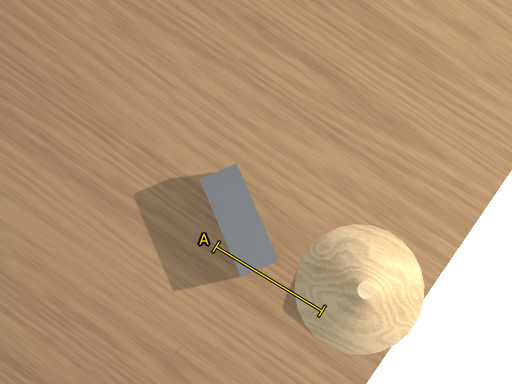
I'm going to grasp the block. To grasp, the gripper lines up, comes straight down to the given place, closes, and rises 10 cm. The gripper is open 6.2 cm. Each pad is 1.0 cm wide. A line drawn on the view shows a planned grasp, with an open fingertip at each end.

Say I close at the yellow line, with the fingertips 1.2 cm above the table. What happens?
A finger hits the cone on the way in.
